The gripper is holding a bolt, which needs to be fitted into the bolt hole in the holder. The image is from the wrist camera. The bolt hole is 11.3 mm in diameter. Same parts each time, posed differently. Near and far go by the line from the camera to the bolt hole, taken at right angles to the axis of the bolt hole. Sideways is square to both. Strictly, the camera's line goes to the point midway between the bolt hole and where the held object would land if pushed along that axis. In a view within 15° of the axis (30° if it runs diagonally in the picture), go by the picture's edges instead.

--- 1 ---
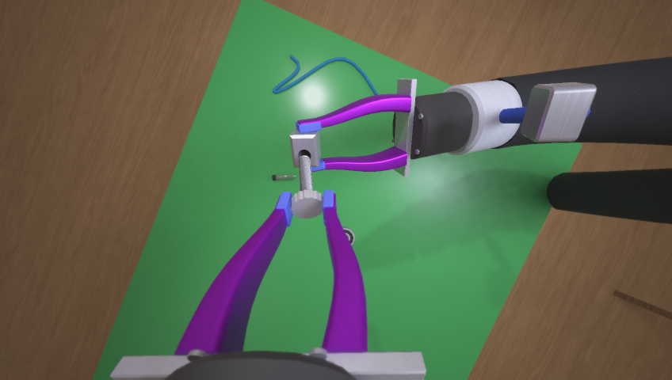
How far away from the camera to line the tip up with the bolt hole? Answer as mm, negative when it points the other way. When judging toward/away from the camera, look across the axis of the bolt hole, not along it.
-2.2
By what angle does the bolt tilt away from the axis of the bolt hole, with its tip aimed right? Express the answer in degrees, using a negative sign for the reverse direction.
-16
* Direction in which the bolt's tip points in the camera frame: [-0.14, -0.73, 0.67]

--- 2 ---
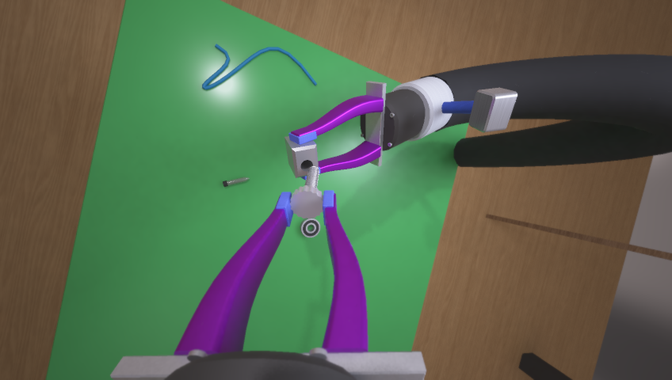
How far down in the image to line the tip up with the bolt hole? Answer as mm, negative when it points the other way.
-3.6
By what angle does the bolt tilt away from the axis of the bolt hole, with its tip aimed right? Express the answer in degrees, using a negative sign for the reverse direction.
22
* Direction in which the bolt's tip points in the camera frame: [0.01, -0.52, 0.86]

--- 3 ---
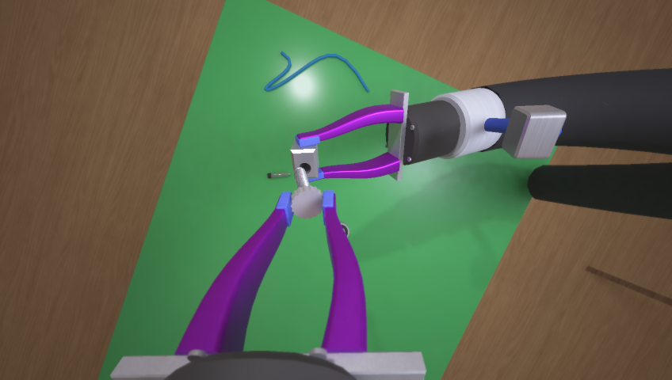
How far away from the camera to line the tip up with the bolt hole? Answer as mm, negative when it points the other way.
-1.0
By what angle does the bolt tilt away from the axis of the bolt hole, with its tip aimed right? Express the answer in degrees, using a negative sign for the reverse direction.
-11
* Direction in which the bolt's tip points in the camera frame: [-0.24, -0.49, 0.84]

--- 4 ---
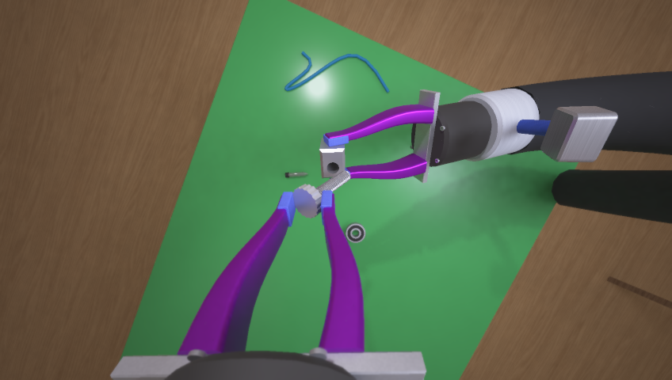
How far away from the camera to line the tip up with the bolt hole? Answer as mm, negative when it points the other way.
-1.2
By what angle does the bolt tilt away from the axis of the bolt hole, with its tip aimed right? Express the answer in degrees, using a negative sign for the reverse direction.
34
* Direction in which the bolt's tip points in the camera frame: [0.57, -0.41, 0.71]

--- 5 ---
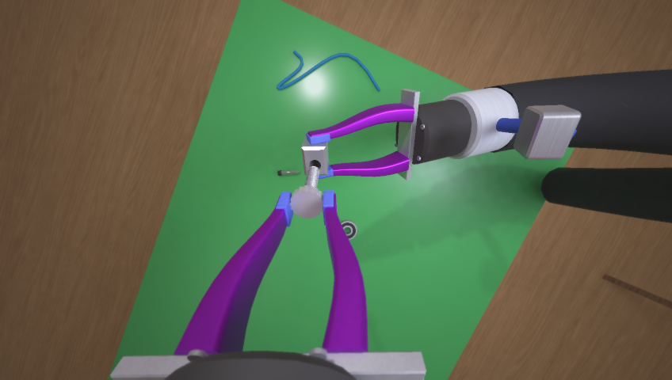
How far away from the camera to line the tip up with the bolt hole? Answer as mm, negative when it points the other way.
0.0
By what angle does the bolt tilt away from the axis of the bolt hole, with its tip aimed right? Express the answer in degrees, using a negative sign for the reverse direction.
0
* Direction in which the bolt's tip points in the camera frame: [0.01, -0.52, 0.86]

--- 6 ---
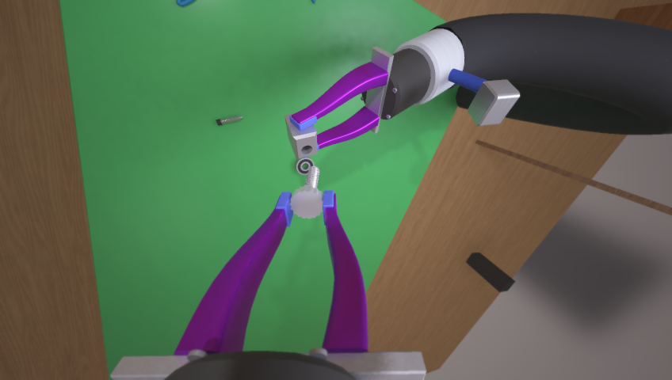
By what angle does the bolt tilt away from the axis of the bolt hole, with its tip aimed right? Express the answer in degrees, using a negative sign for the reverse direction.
14
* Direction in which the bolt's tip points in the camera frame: [0.01, -0.52, 0.86]

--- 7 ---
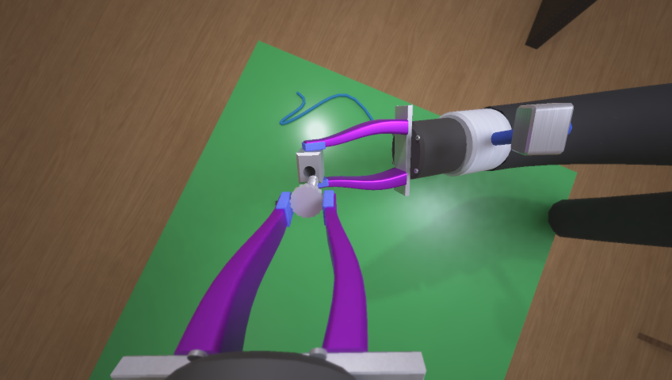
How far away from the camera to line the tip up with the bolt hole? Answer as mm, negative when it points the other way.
-5.0
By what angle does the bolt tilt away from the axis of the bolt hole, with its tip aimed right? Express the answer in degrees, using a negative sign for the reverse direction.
-2
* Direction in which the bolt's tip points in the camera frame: [-0.01, -0.33, 0.95]

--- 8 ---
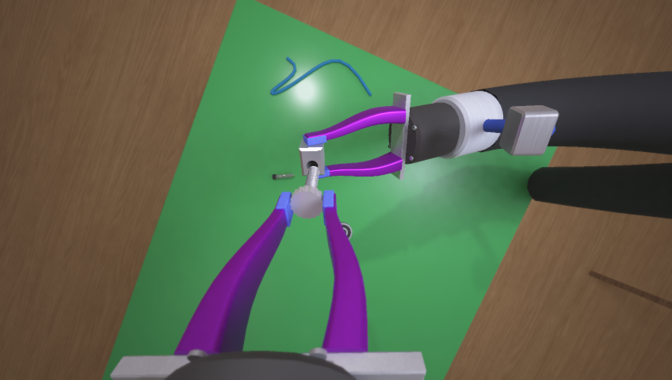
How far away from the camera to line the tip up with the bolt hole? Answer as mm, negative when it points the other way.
3.3
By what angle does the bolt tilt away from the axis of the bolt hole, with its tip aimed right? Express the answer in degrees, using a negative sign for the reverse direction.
2
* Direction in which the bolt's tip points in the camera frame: [0.01, -0.52, 0.86]
